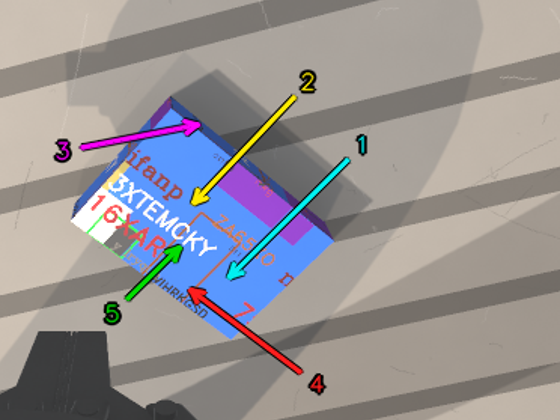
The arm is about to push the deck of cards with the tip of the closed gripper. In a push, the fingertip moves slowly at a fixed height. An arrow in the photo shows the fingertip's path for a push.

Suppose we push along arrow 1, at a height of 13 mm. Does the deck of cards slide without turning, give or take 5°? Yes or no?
No
